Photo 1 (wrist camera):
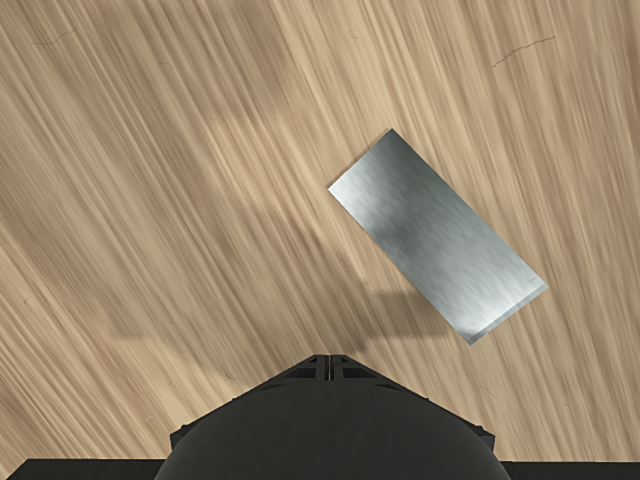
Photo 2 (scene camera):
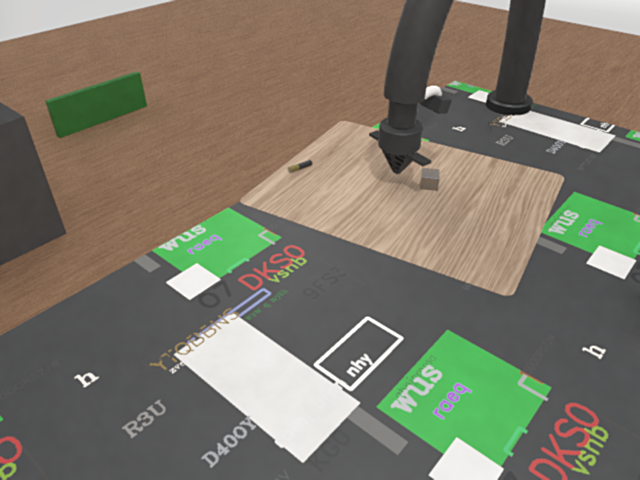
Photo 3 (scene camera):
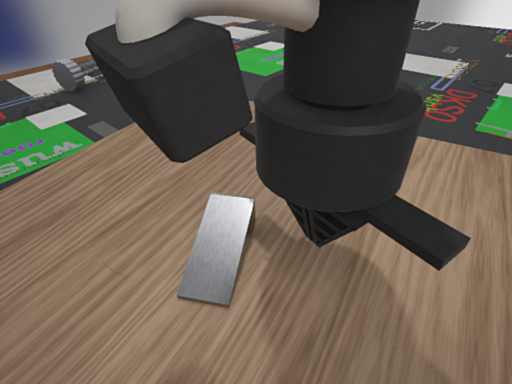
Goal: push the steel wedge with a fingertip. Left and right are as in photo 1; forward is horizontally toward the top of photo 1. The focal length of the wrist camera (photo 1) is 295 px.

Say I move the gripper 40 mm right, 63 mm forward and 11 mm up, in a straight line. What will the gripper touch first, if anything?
Nothing

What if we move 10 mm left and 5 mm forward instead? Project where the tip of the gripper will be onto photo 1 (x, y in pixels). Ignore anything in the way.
(301, 349)
